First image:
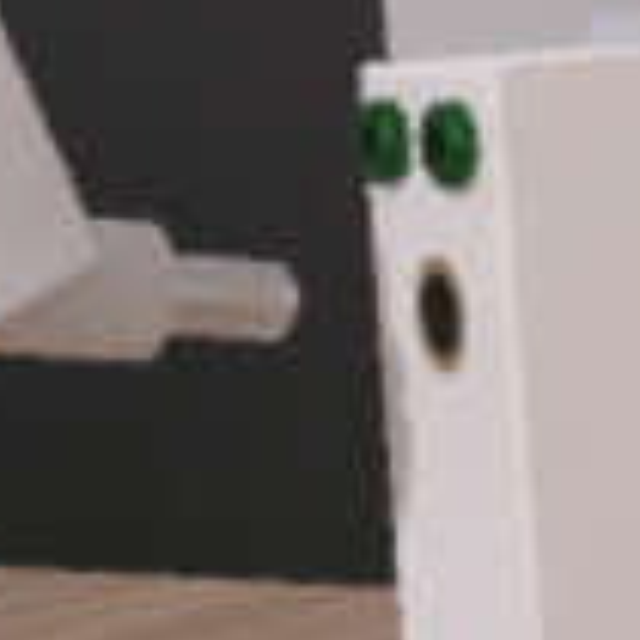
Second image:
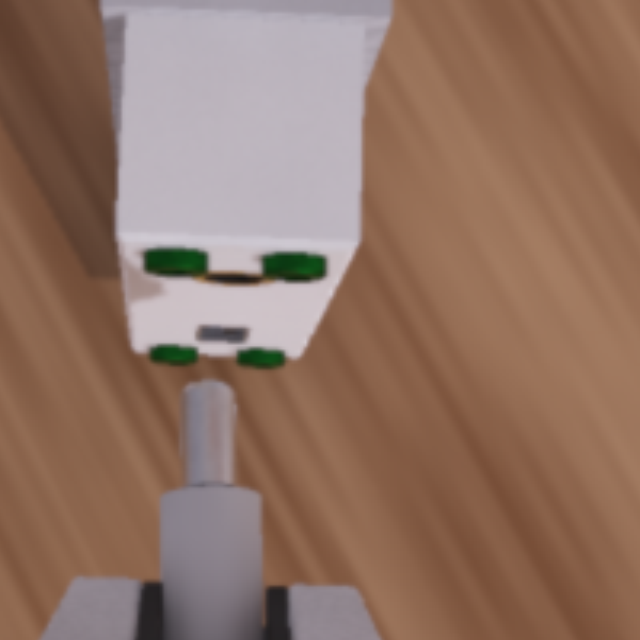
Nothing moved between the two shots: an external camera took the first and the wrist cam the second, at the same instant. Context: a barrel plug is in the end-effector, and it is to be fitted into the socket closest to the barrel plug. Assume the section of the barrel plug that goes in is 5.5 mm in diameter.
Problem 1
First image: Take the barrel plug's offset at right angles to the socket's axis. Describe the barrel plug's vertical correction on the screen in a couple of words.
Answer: Move it down

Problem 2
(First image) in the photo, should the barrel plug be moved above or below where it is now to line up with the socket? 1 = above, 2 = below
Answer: 2

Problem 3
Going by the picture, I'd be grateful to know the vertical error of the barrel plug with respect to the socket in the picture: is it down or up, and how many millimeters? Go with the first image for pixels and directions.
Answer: Up, 2.1 mm

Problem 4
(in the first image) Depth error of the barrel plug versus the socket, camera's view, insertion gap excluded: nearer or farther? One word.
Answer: farther

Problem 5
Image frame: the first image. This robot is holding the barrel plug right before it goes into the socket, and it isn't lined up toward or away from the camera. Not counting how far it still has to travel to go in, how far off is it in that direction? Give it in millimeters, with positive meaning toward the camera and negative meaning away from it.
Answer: -2.1 mm

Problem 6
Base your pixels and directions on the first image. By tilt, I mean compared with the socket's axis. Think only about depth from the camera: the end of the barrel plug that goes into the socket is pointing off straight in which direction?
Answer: Away from the camera

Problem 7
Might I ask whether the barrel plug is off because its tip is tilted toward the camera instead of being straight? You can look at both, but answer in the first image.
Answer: No

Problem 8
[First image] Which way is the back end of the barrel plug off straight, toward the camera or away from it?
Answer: Toward the camera, by 4°.

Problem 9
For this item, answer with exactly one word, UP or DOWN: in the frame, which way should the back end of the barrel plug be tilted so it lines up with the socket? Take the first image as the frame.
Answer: DOWN

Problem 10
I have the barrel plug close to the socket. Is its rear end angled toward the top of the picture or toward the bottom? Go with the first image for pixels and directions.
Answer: Top

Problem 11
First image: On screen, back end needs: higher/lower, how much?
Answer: Lower, 9°
